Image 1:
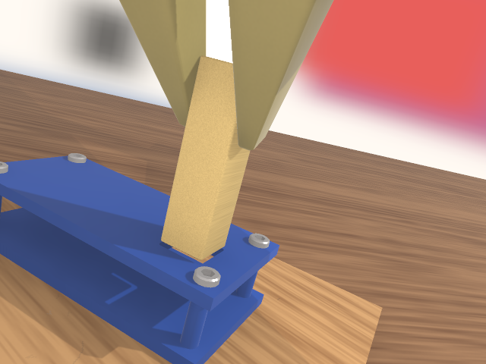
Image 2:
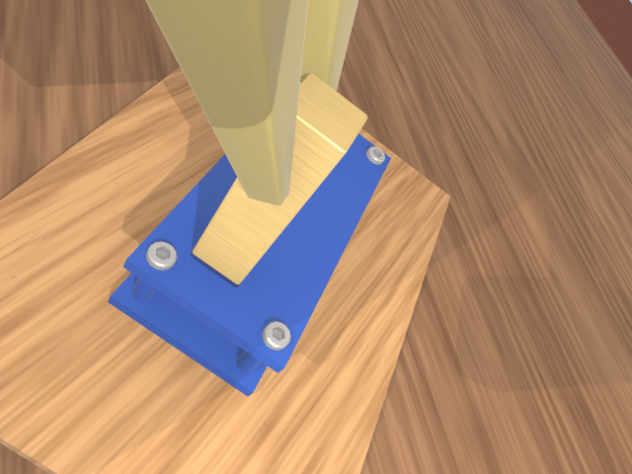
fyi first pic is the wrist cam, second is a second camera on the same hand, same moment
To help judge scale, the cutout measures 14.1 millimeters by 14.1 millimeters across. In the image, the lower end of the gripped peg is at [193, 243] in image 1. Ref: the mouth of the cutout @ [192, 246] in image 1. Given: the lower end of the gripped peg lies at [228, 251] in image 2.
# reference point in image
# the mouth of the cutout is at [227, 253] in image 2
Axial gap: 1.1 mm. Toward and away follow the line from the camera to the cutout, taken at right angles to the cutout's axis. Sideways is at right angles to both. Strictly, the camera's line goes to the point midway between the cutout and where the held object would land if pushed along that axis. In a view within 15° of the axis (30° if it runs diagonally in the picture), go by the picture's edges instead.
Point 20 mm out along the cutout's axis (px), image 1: [208, 182]
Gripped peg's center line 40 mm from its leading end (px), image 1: [226, 106]
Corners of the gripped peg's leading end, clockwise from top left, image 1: [159, 240], [187, 228], [225, 246], [200, 261]
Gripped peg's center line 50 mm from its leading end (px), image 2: [325, 113]
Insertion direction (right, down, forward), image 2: [-0.47, 0.51, 0.72]
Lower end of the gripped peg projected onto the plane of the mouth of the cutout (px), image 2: [226, 253]
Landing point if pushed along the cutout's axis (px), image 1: [192, 247]
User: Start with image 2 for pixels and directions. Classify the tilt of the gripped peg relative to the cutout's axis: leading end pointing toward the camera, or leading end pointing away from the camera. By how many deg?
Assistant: 0 deg
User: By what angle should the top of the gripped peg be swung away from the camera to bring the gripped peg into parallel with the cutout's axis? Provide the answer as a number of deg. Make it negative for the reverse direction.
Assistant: 0
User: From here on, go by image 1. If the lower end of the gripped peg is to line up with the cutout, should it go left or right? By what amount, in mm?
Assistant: Left, 0.1 mm
